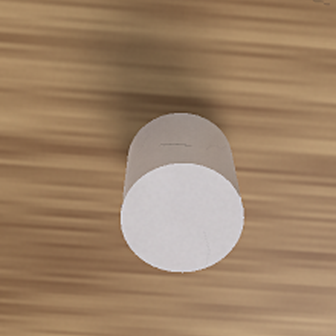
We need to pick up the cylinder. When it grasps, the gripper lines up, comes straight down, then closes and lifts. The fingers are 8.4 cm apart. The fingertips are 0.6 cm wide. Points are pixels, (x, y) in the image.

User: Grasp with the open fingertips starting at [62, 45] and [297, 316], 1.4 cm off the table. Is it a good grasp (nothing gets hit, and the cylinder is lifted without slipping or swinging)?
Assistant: Yes
